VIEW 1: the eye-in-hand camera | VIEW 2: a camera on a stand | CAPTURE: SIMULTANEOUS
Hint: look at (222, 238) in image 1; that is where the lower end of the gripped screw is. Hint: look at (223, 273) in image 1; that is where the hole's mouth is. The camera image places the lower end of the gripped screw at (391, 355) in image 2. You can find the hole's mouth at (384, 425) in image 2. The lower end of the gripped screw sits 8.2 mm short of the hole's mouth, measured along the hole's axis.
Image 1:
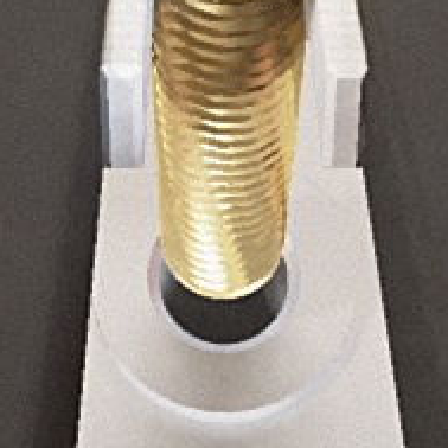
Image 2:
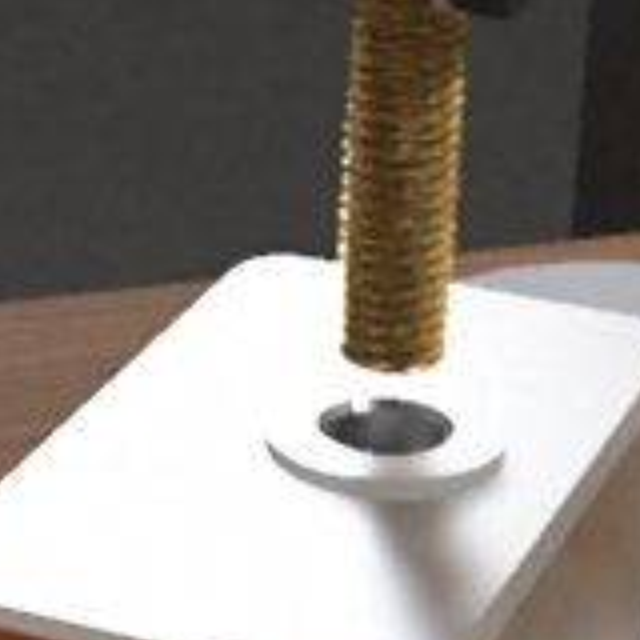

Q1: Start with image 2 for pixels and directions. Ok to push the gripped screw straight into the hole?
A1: Yes. It's lined up and straight, so slide it straight in.
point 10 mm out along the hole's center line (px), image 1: (224, 229)
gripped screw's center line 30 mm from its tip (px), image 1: (226, 70)
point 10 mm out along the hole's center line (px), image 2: (389, 339)
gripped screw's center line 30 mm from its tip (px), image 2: (406, 87)
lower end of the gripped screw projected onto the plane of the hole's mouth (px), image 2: (387, 425)
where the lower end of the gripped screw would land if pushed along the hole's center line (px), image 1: (221, 274)
